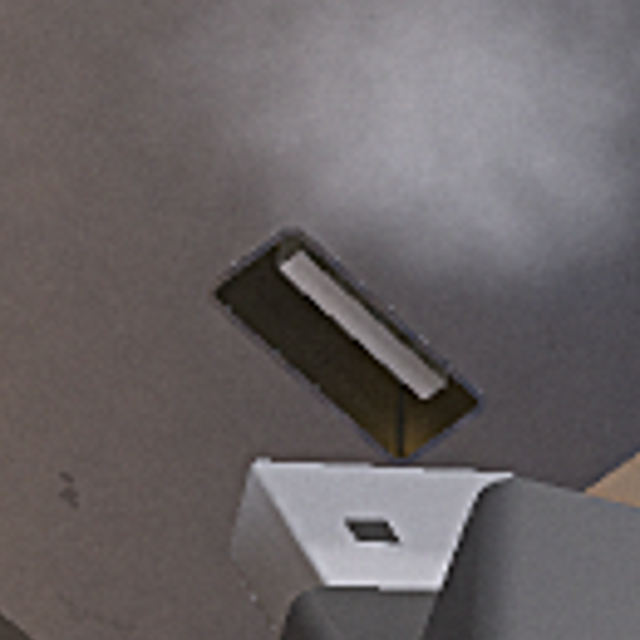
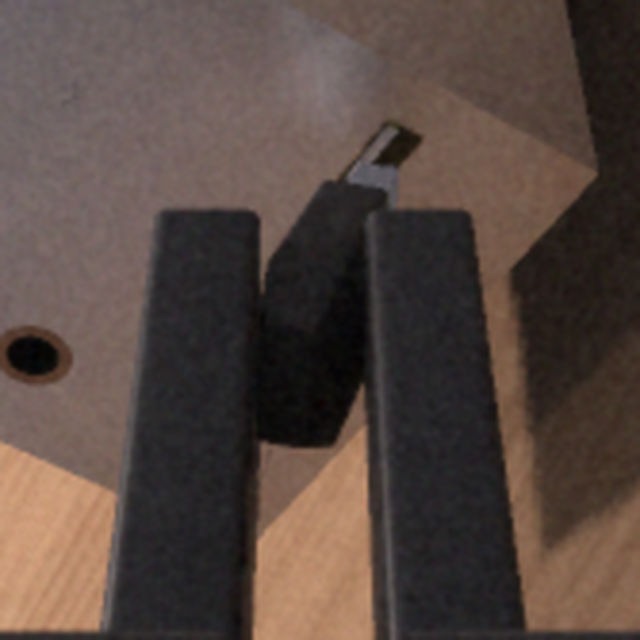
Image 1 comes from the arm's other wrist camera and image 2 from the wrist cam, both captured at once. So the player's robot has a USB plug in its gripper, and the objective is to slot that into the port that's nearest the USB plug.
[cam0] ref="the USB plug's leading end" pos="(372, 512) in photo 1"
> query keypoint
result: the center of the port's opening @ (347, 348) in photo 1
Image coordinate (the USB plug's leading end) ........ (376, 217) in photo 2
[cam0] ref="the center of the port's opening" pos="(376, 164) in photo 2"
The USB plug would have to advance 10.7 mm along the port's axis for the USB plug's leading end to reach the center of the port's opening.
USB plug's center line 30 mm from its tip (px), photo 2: (305, 346)
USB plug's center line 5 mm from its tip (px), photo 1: (412, 573)

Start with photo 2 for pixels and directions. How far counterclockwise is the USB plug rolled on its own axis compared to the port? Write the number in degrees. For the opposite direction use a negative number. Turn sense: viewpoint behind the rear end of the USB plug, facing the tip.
+32

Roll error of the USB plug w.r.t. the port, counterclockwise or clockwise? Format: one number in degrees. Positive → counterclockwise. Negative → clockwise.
+32
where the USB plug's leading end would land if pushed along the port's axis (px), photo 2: (376, 154)
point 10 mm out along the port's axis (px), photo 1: (339, 493)
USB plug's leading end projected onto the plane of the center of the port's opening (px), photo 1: (378, 355)
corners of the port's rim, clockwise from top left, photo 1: (209, 292), (292, 230), (482, 403), (399, 462)

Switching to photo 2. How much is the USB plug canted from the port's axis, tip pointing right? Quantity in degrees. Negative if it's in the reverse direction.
+12

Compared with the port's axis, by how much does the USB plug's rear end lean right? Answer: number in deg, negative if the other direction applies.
-12
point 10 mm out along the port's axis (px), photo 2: (376, 223)
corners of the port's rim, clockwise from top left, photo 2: (388, 118), (424, 137), (364, 208), (328, 190)

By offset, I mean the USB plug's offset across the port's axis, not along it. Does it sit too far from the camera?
No.

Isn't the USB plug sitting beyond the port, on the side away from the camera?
No

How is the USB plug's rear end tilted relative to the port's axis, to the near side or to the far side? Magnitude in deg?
near side, 18°

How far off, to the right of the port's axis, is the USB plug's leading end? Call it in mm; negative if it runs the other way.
0
